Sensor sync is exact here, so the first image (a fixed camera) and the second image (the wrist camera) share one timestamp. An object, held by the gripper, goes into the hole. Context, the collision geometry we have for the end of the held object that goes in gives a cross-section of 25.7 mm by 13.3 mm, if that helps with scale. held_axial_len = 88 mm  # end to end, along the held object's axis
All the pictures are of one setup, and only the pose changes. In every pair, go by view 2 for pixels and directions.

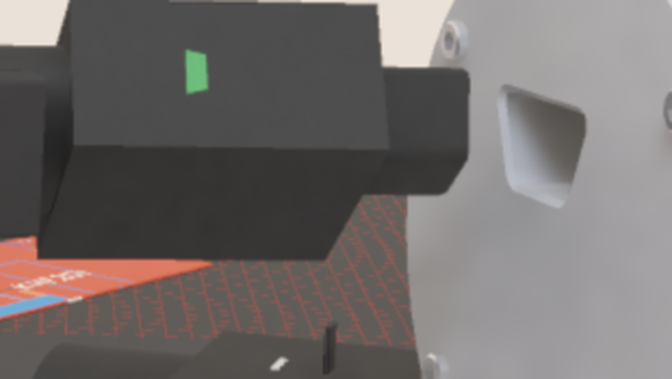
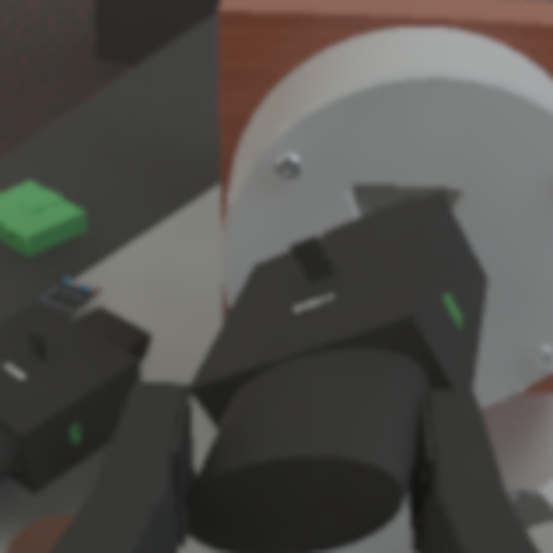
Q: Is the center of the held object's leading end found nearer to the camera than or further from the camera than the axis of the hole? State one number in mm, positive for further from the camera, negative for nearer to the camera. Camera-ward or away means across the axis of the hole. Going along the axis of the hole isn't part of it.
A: -1.7
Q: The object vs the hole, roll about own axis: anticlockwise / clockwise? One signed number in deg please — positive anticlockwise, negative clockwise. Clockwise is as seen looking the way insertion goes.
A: 31.8
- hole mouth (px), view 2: (404, 214)

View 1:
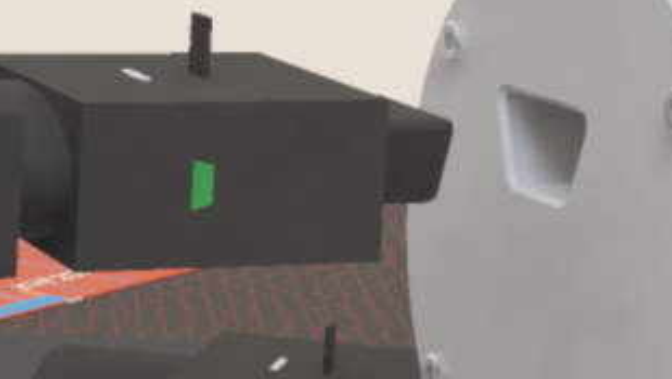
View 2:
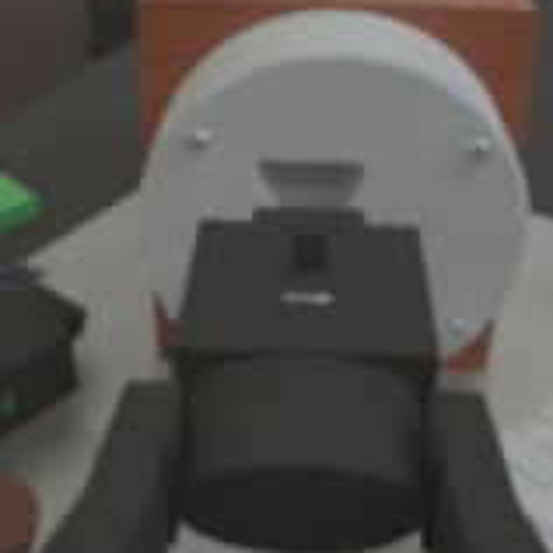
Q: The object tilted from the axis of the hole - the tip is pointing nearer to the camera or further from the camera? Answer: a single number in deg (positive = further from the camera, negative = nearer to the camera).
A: 0.0
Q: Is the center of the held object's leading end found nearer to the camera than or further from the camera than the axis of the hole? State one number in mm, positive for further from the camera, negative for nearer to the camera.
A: 0.0
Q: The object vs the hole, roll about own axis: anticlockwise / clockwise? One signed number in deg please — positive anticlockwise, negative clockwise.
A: 0.0
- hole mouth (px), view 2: (309, 189)

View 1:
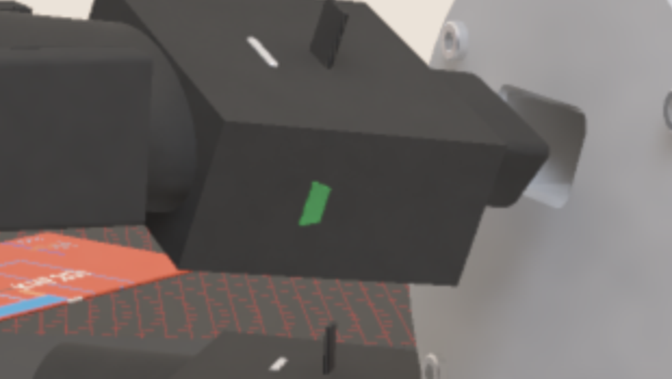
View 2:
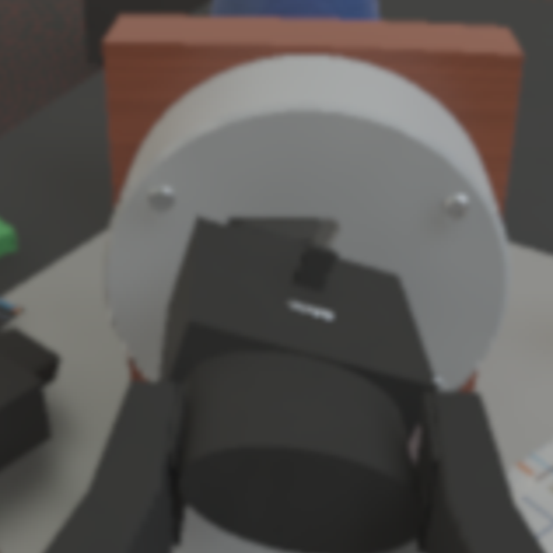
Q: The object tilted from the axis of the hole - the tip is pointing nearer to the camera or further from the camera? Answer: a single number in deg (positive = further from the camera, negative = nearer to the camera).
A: 6.3
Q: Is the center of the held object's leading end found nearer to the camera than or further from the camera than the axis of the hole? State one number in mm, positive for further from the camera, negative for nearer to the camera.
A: -0.2
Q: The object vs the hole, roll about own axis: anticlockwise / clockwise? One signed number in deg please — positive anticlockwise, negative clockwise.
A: -18.2
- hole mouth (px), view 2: (280, 245)

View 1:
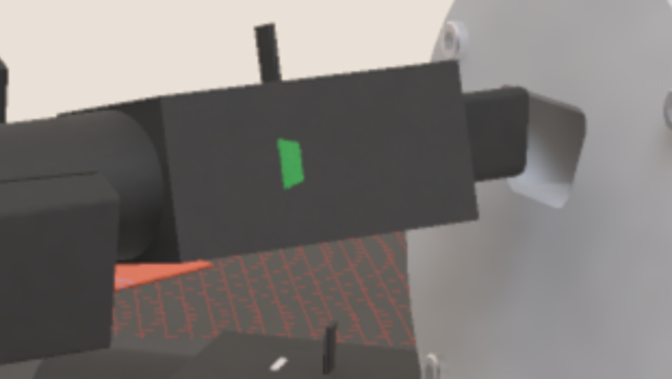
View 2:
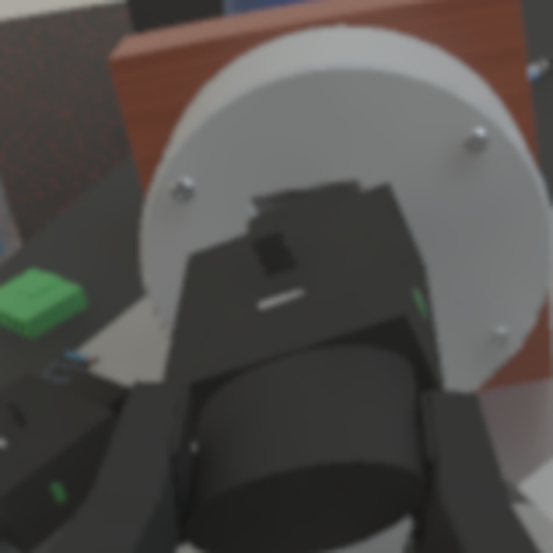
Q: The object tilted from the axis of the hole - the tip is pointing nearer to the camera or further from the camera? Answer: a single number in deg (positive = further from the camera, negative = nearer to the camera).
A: -6.0
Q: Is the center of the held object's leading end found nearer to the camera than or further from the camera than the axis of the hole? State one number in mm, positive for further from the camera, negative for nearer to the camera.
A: -2.3
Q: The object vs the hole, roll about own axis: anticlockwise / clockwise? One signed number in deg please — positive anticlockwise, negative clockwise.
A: 12.4
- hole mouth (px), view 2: (310, 217)

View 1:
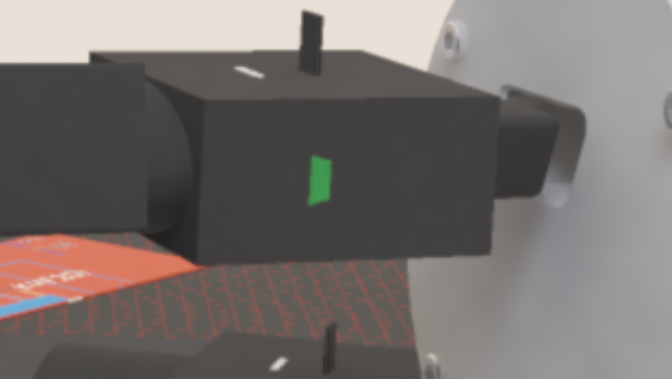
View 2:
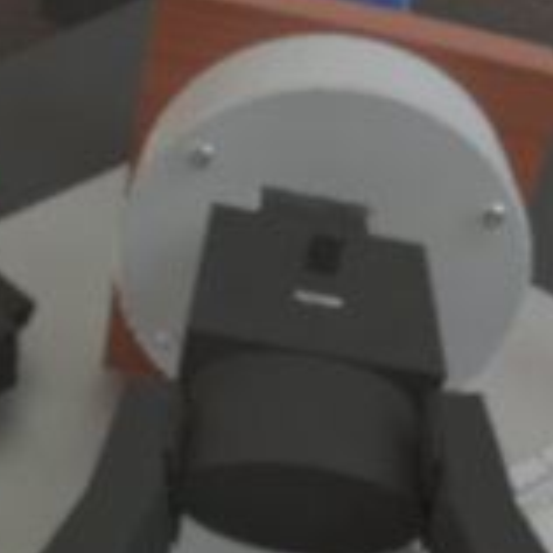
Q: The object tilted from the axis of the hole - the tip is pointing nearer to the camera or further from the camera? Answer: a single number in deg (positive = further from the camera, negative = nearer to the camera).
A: 0.0
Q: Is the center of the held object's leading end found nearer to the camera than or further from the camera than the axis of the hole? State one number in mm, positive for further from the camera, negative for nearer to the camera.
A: -0.3
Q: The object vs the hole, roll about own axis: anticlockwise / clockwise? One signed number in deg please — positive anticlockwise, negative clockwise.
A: 0.0
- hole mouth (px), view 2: (309, 224)

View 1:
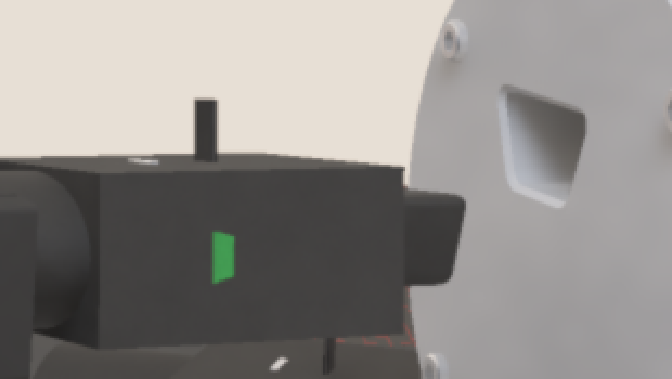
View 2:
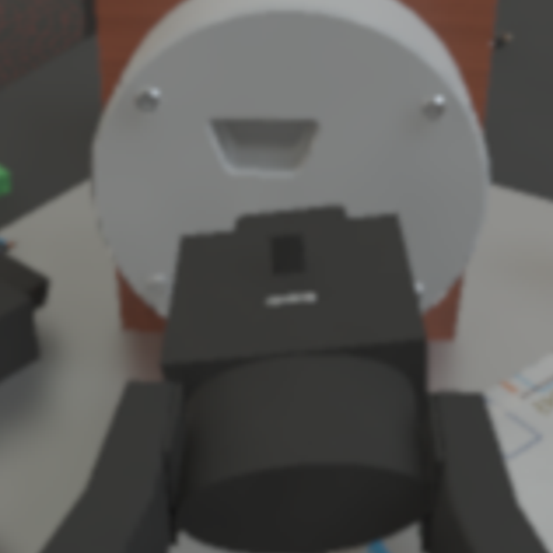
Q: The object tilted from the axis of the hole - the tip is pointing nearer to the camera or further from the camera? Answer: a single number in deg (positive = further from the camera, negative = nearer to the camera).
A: 0.6
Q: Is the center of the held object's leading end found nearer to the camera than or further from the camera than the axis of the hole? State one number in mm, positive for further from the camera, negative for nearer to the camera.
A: 10.6
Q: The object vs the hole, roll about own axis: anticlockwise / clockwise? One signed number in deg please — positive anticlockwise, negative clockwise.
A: 7.5
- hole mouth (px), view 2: (263, 147)
